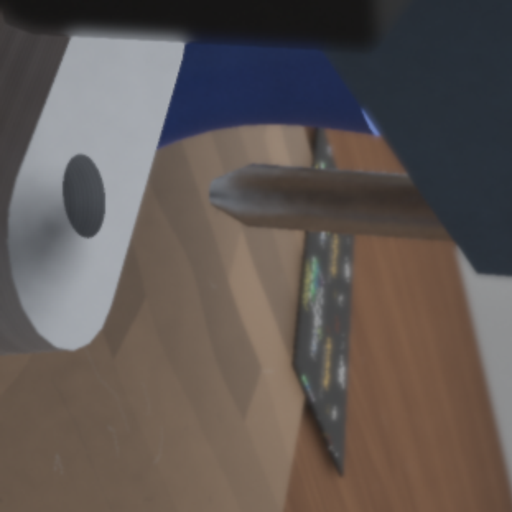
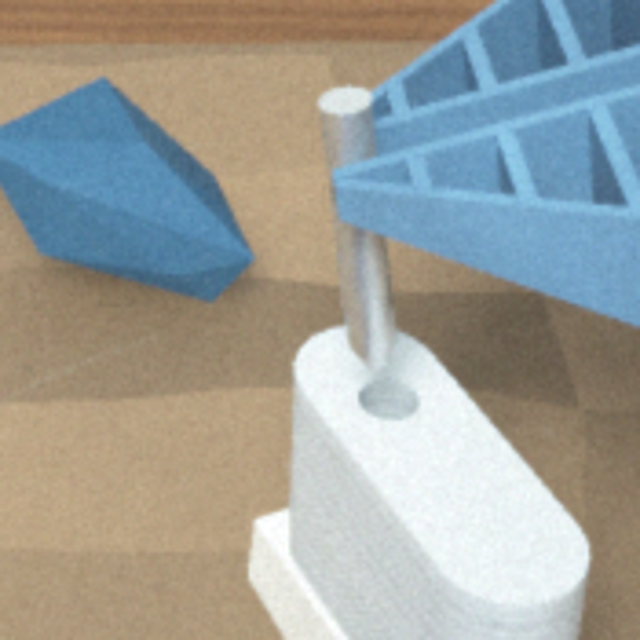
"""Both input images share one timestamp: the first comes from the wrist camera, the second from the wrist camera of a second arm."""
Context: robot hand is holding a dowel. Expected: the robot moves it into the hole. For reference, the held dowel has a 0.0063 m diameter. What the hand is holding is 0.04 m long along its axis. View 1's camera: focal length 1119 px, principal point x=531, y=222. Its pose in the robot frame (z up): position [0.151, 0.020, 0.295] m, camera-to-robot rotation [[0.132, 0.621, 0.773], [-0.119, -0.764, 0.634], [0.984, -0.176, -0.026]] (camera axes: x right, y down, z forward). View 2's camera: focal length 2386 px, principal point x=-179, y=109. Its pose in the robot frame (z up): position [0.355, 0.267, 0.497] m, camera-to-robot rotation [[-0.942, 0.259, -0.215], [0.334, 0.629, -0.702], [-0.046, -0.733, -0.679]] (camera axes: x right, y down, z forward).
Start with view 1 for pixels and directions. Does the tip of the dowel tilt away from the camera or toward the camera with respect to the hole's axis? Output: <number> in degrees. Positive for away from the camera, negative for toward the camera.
1.8
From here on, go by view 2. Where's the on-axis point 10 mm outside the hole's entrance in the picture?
x=392, y=343
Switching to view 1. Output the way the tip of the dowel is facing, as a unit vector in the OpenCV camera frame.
[-0.99, -0.07, 0.13]
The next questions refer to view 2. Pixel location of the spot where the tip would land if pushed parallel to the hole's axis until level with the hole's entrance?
x=370, y=423
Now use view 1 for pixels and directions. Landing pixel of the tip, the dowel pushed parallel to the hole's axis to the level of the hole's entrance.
x=111, y=201
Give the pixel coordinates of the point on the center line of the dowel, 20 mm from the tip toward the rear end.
x=412, y=206
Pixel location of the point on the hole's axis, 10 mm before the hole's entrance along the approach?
x=186, y=187
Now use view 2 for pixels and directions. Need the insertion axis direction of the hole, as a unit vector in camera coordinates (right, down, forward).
[0.09, 0.80, 0.59]
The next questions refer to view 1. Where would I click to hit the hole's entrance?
x=84, y=196
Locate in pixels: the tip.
x=214, y=192
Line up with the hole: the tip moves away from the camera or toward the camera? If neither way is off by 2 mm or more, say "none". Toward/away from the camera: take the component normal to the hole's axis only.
Toward
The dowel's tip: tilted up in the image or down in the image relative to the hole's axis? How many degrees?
Up, 8.7°
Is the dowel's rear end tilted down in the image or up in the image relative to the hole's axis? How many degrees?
Down, 8.7°
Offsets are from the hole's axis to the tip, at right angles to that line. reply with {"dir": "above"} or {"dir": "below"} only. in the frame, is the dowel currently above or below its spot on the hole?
{"dir": "below"}
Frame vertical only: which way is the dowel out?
Toward the bottom
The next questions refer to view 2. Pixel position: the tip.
x=374, y=363
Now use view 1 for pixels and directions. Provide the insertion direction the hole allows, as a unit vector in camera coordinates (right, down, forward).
[-0.99, 0.08, 0.10]
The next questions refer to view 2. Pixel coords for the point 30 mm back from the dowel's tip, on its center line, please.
x=352, y=169
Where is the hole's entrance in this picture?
x=388, y=399
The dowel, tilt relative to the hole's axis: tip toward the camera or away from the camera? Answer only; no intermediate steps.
Toward
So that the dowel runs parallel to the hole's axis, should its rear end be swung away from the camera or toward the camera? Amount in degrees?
Toward, 4.1°
